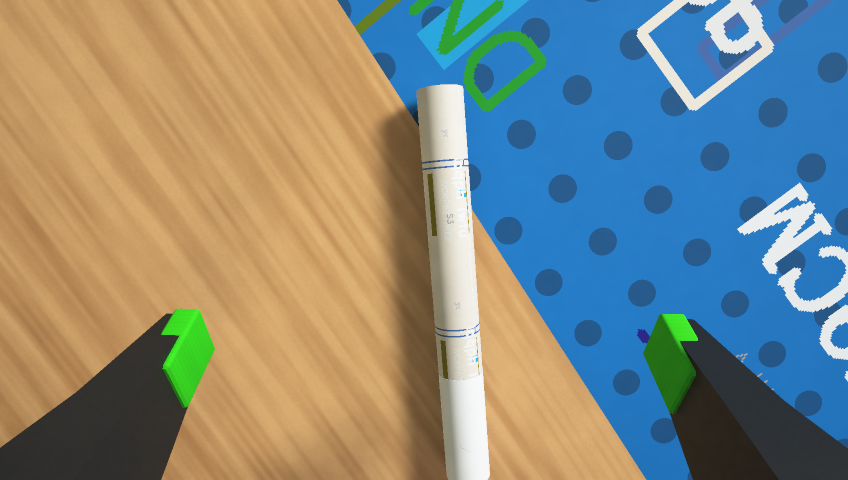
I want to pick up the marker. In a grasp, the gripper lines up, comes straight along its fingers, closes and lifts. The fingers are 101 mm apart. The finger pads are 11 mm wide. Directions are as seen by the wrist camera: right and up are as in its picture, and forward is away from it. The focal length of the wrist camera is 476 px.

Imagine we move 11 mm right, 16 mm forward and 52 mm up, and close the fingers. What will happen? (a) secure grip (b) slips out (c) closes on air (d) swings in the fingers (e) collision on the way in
c

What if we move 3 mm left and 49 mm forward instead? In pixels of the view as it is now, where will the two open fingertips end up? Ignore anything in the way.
(266, 301) and (571, 304)

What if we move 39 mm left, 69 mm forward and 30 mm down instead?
(188, 374) and (458, 377)

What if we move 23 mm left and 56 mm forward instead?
(216, 298) and (506, 301)
